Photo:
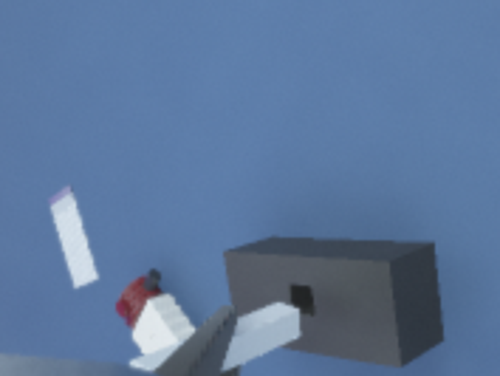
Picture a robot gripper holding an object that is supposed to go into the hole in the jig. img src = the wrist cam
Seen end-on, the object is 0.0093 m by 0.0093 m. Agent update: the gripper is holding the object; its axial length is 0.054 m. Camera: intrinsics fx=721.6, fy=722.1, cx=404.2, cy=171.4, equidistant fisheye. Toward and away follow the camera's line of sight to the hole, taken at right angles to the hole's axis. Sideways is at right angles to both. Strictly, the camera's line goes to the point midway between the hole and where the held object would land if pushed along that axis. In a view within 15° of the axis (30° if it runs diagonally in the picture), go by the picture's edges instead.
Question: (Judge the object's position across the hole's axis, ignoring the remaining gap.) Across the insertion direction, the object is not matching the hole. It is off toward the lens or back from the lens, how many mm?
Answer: Toward the lens, 2 mm.
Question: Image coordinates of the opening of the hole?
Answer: (301, 300)
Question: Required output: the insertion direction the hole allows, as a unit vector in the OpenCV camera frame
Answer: [0.56, -0.15, 0.82]
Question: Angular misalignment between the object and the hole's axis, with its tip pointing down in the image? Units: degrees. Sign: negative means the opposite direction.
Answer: 0
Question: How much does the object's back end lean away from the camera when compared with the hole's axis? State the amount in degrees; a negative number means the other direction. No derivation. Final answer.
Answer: 0
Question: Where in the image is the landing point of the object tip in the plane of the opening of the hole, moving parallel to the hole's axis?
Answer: (310, 310)
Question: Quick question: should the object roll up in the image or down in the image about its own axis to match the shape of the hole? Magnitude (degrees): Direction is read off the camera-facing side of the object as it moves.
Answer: Can't tell exactly from this view: probably between 17° up and 16° down. I'd look again from closer, or from another side.
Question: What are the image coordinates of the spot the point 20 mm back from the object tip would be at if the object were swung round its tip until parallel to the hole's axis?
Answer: (239, 340)
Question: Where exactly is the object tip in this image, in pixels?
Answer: (288, 319)
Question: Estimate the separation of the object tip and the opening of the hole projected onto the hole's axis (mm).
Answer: 10 mm
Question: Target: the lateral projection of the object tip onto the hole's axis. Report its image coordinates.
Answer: (278, 310)
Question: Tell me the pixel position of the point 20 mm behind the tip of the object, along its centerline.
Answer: (239, 340)
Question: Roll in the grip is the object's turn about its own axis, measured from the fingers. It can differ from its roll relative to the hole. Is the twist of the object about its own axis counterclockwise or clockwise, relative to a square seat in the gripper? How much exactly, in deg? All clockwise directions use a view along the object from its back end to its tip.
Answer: Unclear from this view: somewhere between 24° clockwise and 9° counterclockwise. I'd look again from closer, or from another side.
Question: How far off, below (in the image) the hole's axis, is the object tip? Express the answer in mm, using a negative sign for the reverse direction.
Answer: 4
